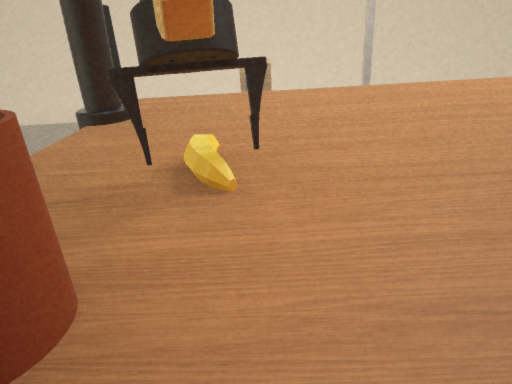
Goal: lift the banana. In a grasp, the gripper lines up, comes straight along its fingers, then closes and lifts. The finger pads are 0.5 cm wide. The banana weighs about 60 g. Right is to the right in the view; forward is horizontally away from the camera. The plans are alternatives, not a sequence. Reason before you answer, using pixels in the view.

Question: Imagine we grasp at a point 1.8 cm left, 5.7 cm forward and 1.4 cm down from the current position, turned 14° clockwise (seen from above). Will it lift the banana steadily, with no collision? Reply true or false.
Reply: Open fingertips: [153, 156] and [240, 150]
Their height above the table: 0.8 cm
Way in: clear.
The fingers overlap it by 1.9 cm from their tips.
Width at the pads: 3.0 cm
Once gripped, the pads press on it head-on.
Weight: about 60 g
Center of mass: [205, 156]
The pads can hold that.
Answer: true

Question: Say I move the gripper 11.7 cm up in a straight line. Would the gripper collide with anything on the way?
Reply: Path of the gripper's tip: [205, 157] to [186, 5]
Height above the table: 2.2 cm to 13.9 cm
Nothing is in the way.
Answer: No

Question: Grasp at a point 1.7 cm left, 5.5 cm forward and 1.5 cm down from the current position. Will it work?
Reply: Open fingertips: [152, 161] and [239, 148]
Their height above the table: 0.8 cm
Way in: clear.
The fingers overlap it by 2.0 cm from their tips.
Width at the pads: 3.2 cm
Once gripped, the pads press on it about 15° from head-on.
Weight: about 60 g
Center of mass: [205, 156]
The pads can hold that.
Answer: Yes.

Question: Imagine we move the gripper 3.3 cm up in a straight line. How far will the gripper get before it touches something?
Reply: Path of the gripper's tip: [205, 157] to [200, 119]
Height above the table: 2.2 cm to 5.6 cm
Nothing is in the way.
Answer: All the way
